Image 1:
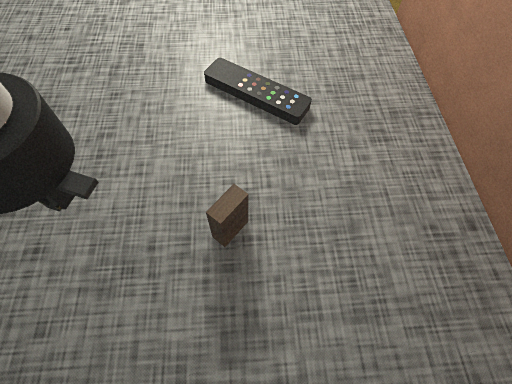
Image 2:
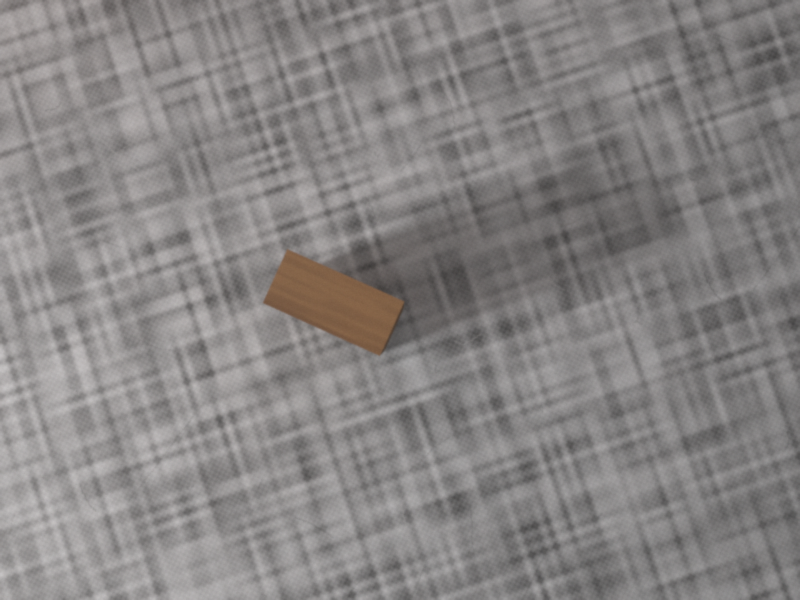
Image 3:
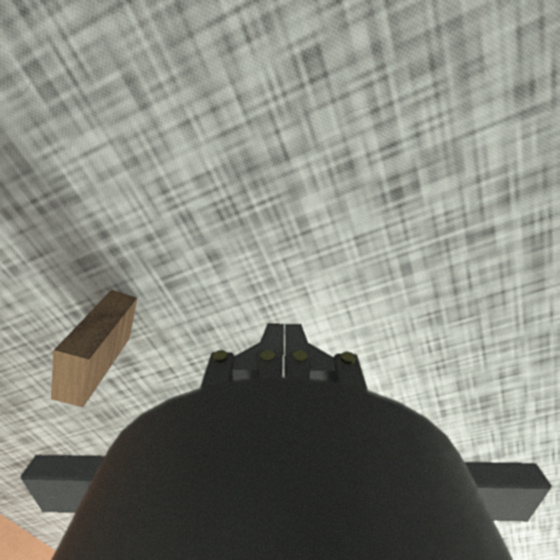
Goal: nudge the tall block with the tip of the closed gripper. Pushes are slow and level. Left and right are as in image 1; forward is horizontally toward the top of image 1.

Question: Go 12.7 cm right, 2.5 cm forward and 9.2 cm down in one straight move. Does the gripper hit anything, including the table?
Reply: Yes
